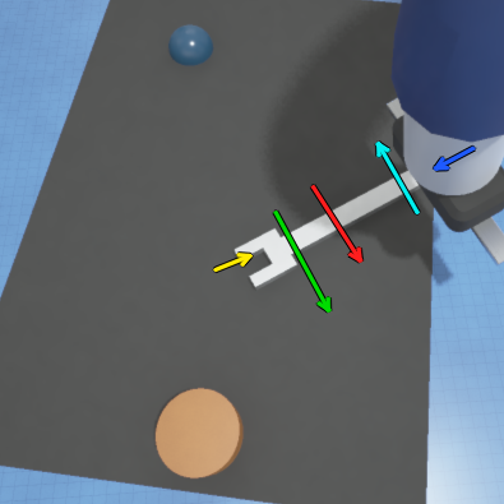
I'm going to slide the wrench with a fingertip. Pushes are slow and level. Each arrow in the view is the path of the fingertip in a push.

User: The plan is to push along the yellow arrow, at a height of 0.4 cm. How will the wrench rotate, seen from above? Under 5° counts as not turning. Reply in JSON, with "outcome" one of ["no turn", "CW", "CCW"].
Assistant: {"outcome": "no turn"}
